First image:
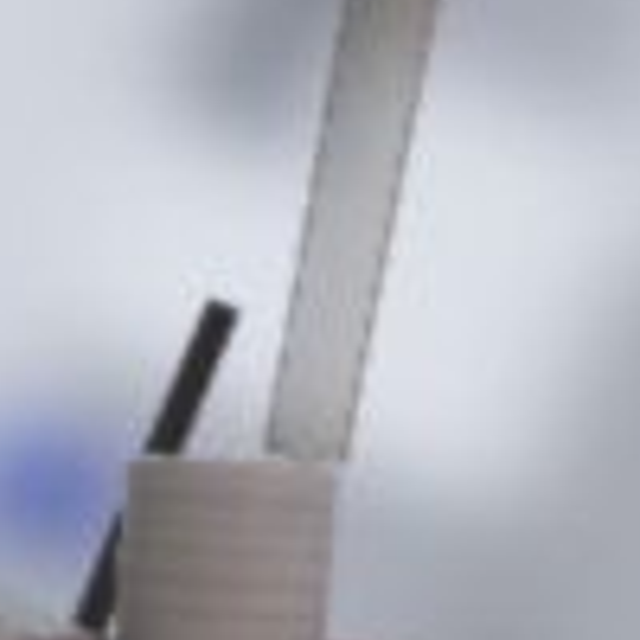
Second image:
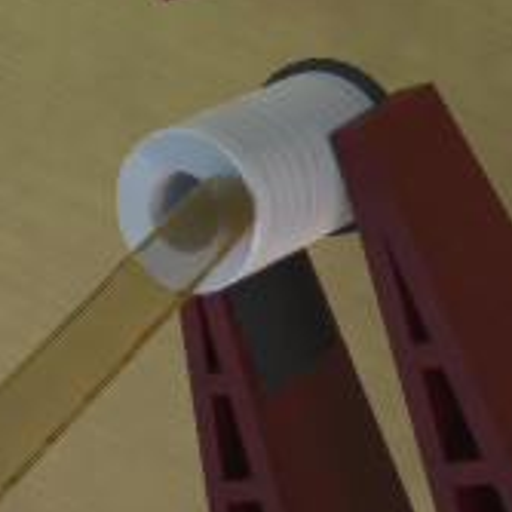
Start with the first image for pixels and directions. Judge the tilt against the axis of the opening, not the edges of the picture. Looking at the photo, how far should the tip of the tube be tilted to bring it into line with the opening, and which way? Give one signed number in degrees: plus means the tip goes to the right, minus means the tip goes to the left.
6°
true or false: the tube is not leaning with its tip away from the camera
false
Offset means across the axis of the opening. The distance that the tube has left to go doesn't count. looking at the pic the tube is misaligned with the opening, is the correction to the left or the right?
to the left
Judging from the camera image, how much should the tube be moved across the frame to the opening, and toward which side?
6.9 mm toward the left
